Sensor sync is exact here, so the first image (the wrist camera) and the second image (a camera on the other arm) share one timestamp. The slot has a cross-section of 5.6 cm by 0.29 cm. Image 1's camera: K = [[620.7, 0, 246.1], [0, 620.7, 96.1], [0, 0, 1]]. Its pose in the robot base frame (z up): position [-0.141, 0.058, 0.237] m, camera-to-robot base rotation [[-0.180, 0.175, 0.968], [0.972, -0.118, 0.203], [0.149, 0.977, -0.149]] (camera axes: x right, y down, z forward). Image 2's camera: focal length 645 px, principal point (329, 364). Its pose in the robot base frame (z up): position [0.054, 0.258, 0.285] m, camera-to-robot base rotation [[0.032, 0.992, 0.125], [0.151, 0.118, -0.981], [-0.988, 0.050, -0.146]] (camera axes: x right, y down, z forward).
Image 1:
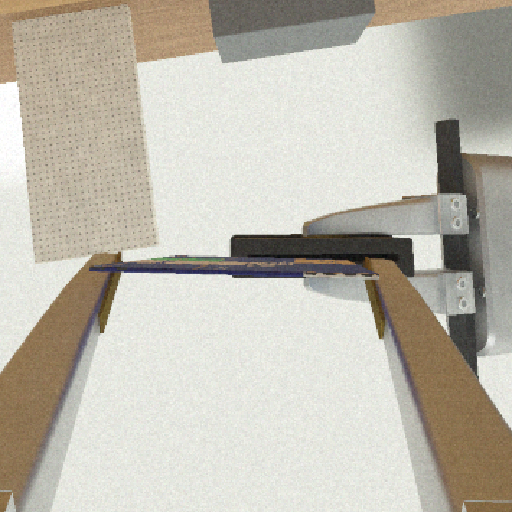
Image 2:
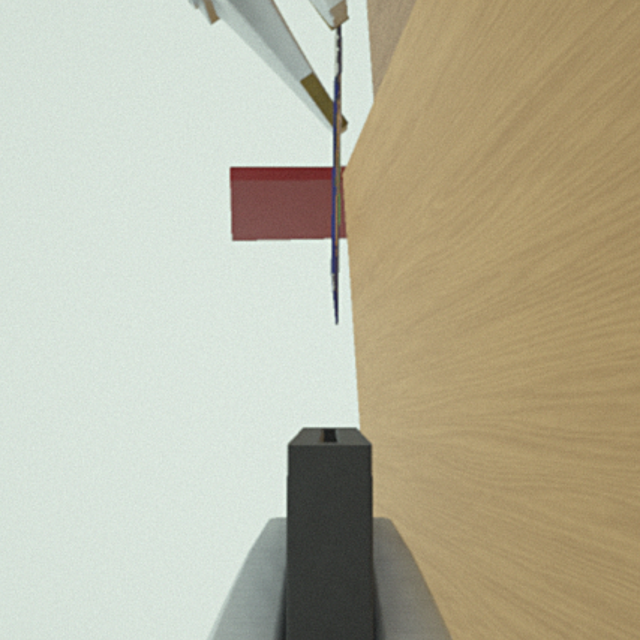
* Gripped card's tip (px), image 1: (260, 258)
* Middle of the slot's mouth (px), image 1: (322, 258)
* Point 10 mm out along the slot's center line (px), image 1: (326, 259)
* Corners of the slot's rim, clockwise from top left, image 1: (247, 254), (398, 253), (398, 261), (247, 262)
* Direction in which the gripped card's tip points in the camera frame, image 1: [0.08, 0.22, 0.97]
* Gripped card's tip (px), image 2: (335, 303)
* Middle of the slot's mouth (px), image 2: (329, 433)
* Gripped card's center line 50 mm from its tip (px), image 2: (338, 118)
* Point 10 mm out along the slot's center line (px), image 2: (329, 387)
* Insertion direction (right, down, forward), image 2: [0.00, 1.00, -0.05]
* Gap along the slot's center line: 31.5 mm
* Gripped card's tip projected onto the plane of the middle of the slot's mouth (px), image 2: (335, 428)
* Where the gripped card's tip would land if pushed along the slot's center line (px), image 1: (258, 254)

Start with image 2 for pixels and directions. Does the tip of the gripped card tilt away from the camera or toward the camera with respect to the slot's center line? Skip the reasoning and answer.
Toward

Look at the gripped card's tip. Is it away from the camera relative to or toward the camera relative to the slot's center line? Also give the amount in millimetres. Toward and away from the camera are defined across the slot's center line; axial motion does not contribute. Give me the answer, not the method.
Away, 23.9 mm

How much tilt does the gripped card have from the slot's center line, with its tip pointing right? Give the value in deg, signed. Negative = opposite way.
-1

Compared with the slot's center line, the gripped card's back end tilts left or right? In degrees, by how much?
Right, 1°

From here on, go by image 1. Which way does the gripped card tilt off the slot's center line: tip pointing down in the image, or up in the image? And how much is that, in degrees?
Down, 1°

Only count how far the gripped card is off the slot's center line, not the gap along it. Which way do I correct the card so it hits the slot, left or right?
right

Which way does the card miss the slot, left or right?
left
